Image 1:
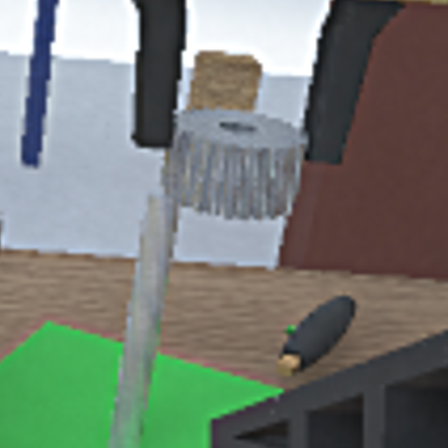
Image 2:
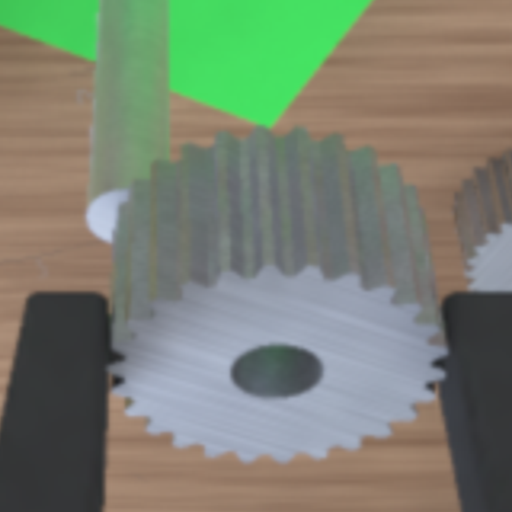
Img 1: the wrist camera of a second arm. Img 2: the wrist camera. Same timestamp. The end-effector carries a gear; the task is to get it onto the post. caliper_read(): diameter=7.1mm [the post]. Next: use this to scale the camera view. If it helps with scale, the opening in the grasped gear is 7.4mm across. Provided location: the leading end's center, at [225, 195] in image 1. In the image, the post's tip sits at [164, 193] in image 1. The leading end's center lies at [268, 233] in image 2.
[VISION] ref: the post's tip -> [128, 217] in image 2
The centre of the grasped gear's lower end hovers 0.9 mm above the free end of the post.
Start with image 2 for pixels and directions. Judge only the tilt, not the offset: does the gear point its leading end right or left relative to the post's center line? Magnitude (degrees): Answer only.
0°
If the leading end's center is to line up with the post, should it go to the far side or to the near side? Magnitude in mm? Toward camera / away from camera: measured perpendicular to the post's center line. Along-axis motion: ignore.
near side, 1.3 mm
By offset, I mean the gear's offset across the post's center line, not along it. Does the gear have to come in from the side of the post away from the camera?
Yes
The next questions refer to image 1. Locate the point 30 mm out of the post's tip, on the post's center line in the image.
[189, 44]
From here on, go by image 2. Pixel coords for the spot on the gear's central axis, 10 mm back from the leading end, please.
[274, 329]
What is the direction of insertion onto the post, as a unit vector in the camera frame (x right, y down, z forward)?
[0.00, -0.68, 0.73]
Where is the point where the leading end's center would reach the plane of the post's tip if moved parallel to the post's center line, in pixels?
[267, 225]
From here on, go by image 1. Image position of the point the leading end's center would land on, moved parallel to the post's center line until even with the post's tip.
[224, 200]
